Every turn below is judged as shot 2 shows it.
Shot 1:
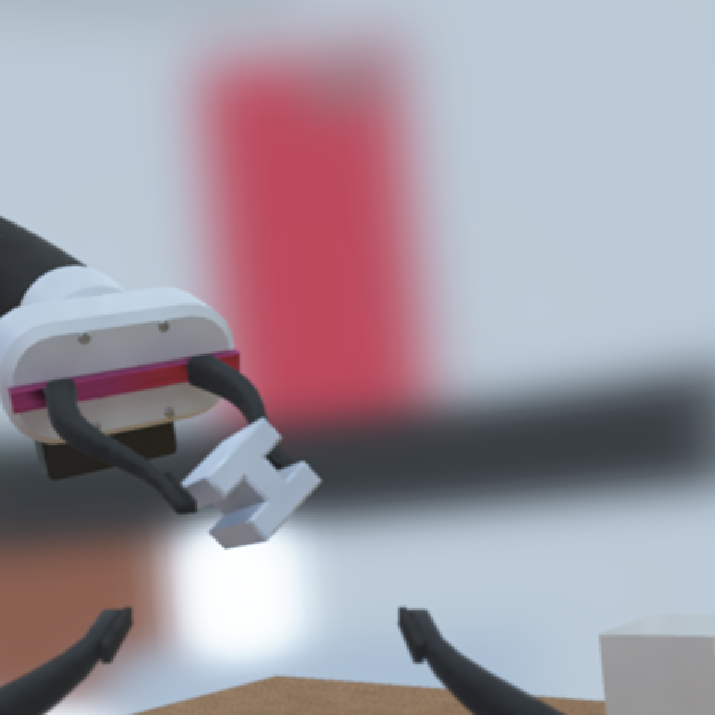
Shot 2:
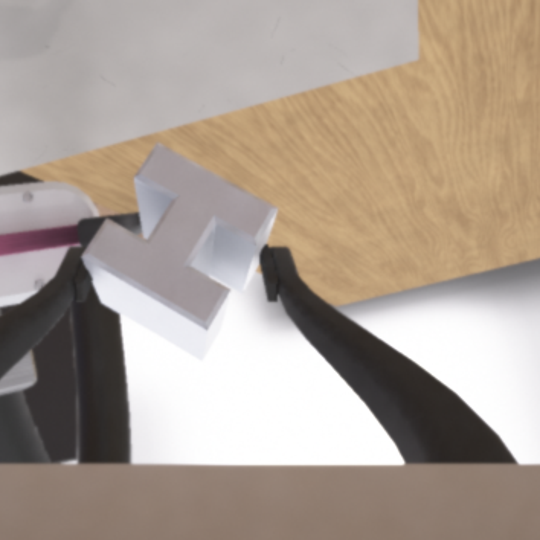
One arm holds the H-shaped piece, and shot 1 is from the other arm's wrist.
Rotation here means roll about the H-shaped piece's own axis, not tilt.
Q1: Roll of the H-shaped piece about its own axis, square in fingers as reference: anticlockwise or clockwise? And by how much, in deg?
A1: Clockwise, 30.2°
